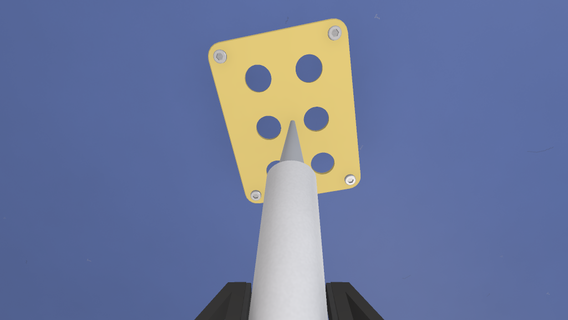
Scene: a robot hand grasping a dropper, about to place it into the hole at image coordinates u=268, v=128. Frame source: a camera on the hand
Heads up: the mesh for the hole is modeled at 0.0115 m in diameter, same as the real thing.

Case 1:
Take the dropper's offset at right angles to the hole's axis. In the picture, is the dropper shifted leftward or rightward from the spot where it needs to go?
It's shifted rightward.
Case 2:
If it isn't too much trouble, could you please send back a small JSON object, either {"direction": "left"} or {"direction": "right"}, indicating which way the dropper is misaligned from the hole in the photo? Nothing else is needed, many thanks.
{"direction": "right"}
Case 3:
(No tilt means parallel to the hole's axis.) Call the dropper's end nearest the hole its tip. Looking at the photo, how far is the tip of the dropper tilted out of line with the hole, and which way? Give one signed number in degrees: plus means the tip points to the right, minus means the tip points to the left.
2°
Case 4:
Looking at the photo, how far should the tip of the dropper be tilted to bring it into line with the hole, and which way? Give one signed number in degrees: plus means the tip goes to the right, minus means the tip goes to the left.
-2°
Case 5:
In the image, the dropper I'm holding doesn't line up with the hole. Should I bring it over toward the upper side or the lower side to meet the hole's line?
lower
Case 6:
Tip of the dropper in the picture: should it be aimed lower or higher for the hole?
lower
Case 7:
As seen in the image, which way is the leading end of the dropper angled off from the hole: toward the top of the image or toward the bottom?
top
